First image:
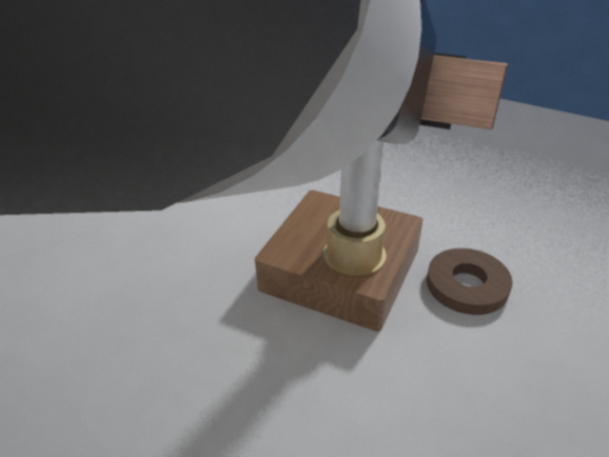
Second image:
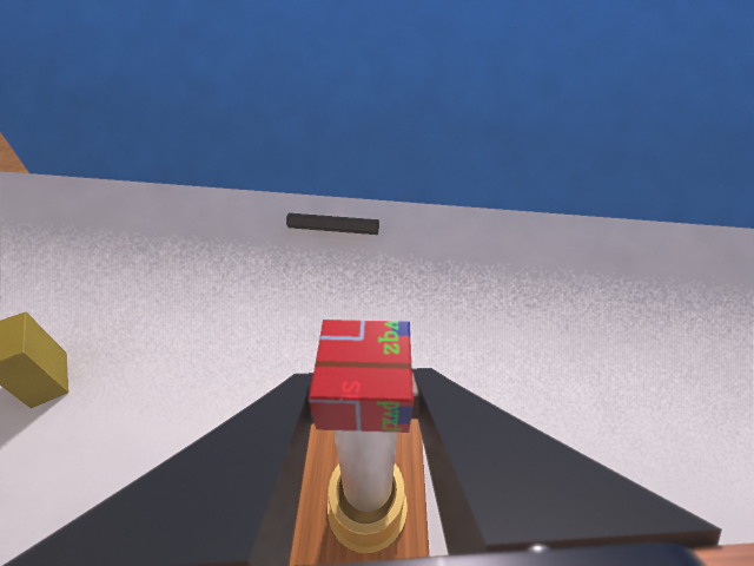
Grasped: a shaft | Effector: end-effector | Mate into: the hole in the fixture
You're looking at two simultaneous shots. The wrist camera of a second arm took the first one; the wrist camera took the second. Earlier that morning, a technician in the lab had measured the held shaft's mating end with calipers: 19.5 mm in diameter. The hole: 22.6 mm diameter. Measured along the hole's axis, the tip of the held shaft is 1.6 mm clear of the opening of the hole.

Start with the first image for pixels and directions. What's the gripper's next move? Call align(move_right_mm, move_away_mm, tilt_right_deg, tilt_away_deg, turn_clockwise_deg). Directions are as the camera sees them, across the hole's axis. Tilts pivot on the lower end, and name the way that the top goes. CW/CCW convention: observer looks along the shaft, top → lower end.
align(-0.8, -1.0, 0, 0, 0)
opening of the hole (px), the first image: (356, 223)
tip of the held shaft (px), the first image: (357, 220)
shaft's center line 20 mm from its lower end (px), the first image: (359, 189)
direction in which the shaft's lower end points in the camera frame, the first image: [0.02, 0.77, 0.64]
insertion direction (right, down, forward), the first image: [0.02, 0.77, 0.64]
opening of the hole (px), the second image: (366, 488)
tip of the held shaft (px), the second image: (367, 483)
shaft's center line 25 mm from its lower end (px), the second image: (366, 459)
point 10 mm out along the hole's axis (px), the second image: (366, 479)
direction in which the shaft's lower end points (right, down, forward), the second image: [-0.01, 0.72, 0.69]
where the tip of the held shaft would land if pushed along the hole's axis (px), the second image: (367, 485)
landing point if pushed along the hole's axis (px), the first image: (357, 222)
